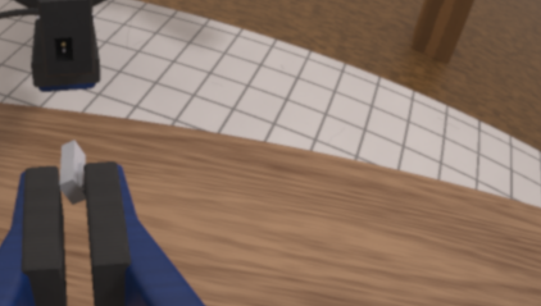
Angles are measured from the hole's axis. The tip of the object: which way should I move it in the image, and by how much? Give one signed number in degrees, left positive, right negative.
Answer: 3°
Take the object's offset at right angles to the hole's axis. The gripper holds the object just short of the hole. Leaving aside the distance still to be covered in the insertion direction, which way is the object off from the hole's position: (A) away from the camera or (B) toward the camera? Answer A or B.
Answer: A
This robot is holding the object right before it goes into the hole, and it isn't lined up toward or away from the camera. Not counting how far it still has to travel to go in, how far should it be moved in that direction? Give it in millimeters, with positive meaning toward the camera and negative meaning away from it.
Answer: +34.5 mm
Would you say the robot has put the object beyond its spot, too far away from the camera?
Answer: Yes
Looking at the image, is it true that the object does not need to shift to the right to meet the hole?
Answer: Yes
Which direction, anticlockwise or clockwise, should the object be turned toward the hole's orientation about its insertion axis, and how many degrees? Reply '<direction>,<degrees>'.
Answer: clockwise,26
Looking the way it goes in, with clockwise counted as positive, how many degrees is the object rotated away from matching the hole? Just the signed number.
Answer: -26
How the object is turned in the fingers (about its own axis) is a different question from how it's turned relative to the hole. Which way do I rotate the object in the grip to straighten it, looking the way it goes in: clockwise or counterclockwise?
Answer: clockwise
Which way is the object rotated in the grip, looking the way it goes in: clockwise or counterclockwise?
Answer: counterclockwise
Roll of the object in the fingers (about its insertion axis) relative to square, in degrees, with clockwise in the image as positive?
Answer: -26°
